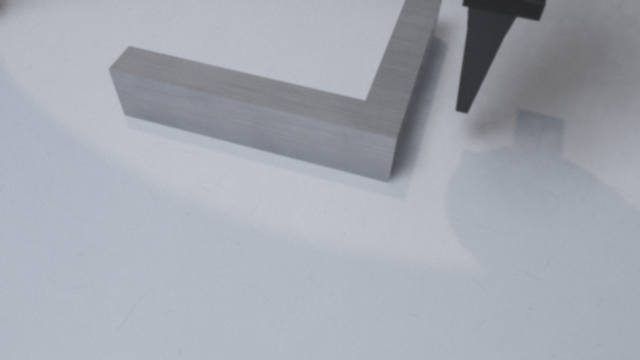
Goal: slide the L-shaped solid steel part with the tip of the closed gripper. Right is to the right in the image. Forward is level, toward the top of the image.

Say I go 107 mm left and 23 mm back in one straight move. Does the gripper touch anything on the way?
Yes
